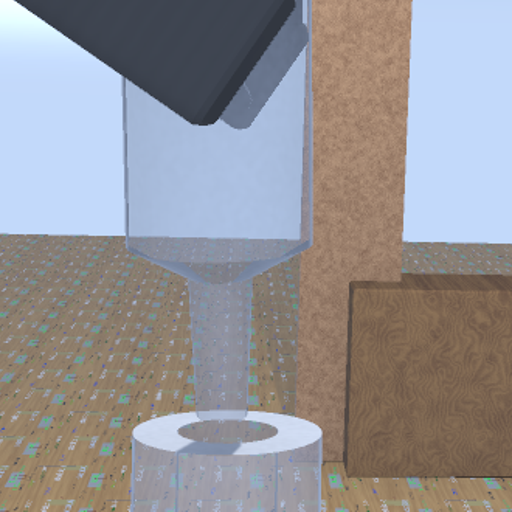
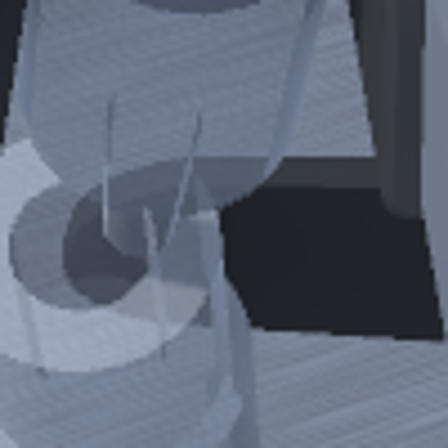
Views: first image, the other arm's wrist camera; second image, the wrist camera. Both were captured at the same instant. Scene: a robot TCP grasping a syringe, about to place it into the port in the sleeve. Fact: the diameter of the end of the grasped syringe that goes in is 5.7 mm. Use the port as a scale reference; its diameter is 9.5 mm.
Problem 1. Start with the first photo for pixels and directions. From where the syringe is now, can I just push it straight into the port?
Not yet. Swing the syringe's back end 8 degrees away from the camera, pivoting on its tip. Move the syringe 3.7 mm away from the camera. Then slide it straight in.
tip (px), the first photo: (222, 414)
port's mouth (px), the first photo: (227, 430)
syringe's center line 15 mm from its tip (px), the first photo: (220, 251)
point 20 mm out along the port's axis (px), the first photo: (232, 218)
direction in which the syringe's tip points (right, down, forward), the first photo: [0.00, 0.99, 0.10]
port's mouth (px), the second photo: (81, 243)
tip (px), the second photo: (138, 224)
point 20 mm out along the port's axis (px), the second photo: (51, 70)
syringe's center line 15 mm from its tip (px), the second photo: (157, 98)
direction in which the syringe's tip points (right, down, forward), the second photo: [-0.07, 0.64, 0.76]
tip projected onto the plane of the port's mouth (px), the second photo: (140, 243)
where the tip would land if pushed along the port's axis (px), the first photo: (221, 440)
